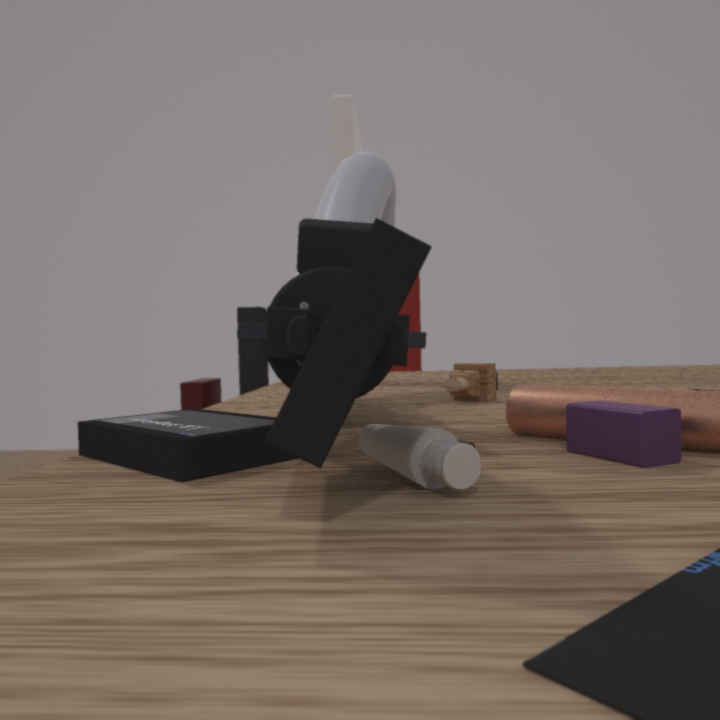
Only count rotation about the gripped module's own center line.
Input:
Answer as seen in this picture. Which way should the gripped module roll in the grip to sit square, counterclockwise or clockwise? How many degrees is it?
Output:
Counterclockwise, 23.5 deg

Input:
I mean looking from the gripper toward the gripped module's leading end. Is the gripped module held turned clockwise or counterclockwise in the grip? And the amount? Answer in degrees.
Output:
Counterclockwise, 23.5 deg

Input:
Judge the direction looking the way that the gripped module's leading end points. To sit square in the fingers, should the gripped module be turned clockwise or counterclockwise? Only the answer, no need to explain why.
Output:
Clockwise
